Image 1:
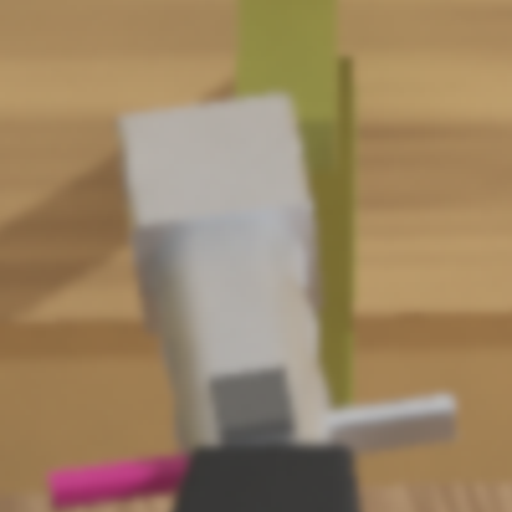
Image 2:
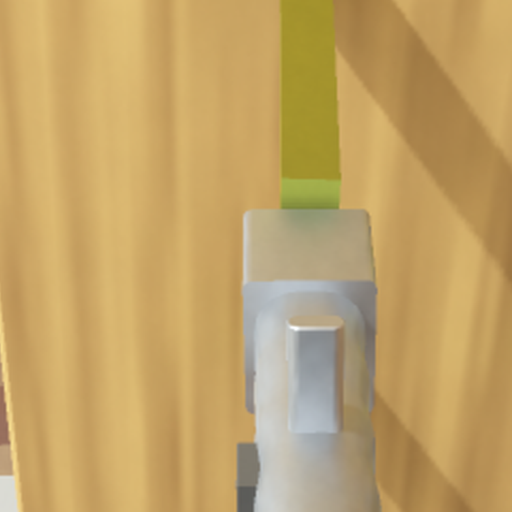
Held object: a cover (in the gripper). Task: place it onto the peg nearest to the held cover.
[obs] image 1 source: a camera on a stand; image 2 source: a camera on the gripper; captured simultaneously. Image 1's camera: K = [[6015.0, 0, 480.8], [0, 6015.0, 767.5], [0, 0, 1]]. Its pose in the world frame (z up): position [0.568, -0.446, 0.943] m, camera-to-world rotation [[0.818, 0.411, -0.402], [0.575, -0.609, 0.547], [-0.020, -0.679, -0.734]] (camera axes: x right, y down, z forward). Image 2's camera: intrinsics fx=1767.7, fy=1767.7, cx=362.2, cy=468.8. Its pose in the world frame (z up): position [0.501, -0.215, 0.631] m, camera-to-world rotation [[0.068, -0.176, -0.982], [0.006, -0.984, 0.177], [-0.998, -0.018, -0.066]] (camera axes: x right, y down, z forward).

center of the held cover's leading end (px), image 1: x=209, y=157
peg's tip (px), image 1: x=286, y=147
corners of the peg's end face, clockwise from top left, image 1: x=235, y=122, x=334, y=120, x=336, y=172, x=238, y=174
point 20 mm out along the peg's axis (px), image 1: x=283, y=318
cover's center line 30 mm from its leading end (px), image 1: x=252, y=417
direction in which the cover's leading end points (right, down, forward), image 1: [-0.14, -0.73, 0.67]
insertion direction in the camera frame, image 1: [-0.01, -0.73, 0.68]
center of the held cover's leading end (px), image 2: x=306, y=273
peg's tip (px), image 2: x=309, y=214
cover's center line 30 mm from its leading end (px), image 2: x=314, y=460
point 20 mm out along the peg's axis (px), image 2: x=312, y=353
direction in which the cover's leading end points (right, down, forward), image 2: [-0.05, -0.60, 0.80]
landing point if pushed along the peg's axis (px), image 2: x=306, y=266
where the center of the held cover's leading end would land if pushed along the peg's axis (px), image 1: x=209, y=148
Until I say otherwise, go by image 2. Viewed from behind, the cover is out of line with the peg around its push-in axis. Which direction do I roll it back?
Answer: Clockwise
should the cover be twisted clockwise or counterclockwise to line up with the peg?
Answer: clockwise
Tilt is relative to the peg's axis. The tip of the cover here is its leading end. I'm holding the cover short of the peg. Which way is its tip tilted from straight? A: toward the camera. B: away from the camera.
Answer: B
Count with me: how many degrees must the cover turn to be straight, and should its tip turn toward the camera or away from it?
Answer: 7 degrees, toward the camera.
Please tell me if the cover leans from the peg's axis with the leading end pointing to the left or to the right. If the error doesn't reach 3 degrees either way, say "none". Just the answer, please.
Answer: none
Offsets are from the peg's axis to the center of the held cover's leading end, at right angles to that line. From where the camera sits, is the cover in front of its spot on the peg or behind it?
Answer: behind
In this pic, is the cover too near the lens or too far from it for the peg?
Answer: Too far
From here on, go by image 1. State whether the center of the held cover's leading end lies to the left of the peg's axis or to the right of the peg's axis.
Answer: left
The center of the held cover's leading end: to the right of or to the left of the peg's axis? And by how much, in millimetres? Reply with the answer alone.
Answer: left, 6.1 mm
